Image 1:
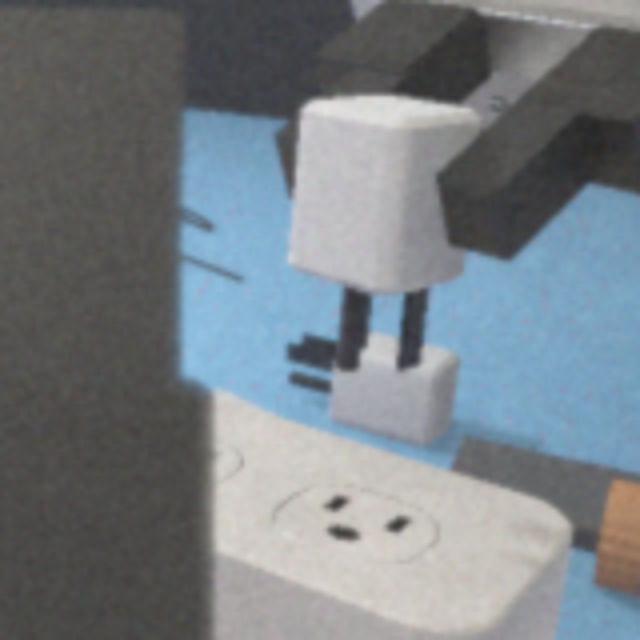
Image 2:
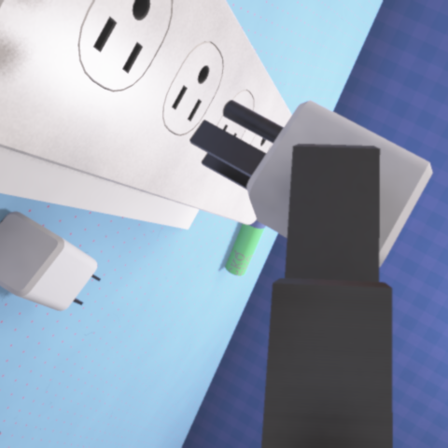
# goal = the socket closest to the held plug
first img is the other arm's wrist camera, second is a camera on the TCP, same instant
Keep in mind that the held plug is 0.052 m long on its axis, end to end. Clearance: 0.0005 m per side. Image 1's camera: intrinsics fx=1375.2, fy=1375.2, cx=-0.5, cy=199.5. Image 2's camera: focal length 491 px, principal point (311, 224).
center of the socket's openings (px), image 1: (356, 522)
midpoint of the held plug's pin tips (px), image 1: (365, 364)
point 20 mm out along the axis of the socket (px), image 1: (369, 426)
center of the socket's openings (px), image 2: (129, 28)
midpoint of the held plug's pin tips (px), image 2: (213, 126)
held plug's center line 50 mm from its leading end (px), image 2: (394, 225)
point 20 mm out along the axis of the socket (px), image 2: (198, 62)
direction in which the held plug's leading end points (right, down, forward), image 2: [-0.86, -0.49, 0.13]
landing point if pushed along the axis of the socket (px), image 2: (121, 77)
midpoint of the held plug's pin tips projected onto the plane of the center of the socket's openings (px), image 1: (348, 493)
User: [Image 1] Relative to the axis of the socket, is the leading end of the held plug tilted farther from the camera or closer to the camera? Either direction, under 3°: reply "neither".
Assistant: neither
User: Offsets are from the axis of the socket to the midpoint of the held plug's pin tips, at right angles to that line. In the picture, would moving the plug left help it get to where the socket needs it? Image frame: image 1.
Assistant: No
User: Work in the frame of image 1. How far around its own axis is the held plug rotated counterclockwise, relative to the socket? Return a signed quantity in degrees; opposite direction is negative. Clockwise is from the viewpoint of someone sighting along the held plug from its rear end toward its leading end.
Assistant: -13
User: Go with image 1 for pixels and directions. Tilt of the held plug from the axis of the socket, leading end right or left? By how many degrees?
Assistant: right, 1°
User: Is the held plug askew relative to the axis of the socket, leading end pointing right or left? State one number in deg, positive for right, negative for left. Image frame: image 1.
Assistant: 1
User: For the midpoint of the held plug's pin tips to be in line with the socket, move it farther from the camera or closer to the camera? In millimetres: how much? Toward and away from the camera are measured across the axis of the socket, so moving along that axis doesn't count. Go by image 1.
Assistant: closer, 12 mm
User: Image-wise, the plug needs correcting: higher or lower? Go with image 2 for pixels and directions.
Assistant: Higher
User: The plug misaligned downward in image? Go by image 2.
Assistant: Yes
